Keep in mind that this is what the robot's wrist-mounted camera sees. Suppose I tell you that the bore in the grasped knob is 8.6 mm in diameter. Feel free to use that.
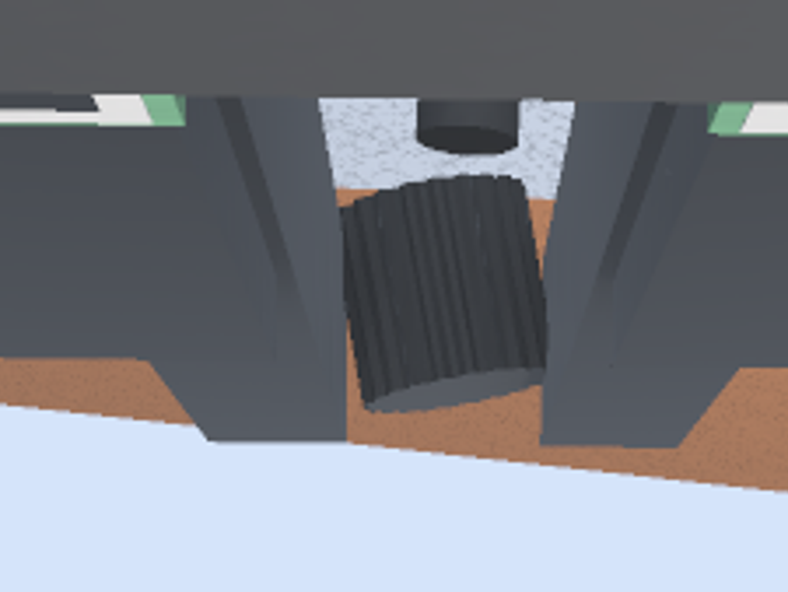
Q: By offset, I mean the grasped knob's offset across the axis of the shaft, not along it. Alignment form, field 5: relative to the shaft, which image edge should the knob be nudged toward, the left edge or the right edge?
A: Right edge

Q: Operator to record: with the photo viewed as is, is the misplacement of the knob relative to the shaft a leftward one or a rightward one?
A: Leftward

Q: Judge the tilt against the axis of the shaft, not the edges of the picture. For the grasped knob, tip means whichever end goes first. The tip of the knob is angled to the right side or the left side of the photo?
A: It is angled to the left side.
